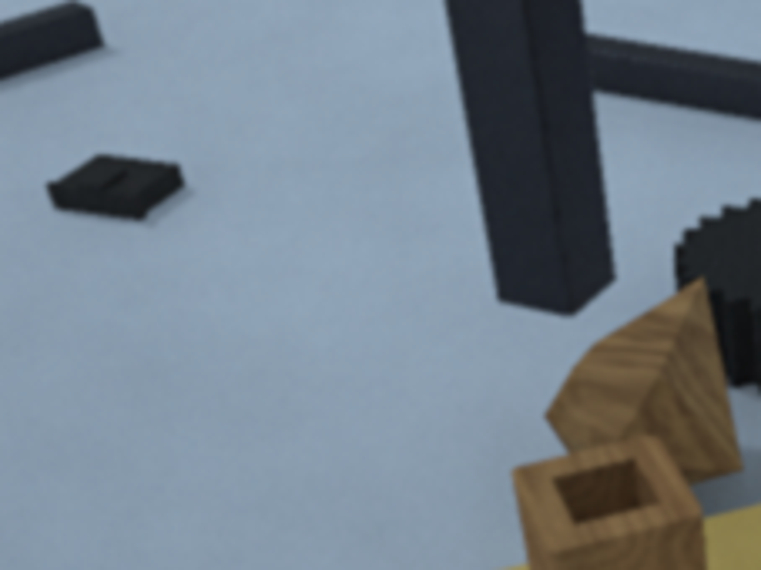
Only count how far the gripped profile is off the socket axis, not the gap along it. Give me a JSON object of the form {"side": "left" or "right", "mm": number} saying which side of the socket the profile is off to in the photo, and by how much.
{"side": "left", "mm": 2}
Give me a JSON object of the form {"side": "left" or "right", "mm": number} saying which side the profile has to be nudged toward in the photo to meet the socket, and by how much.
{"side": "right", "mm": 2}
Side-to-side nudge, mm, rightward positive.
2 mm
